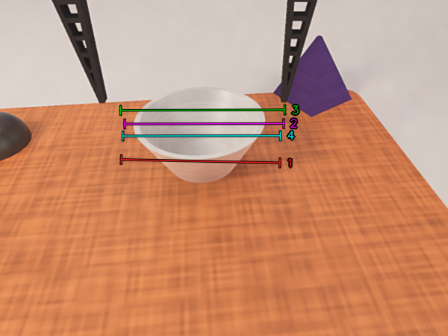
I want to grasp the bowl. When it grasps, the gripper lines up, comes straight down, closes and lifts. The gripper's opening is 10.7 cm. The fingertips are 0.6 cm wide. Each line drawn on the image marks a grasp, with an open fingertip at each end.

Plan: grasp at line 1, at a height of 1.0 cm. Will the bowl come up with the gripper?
Yes
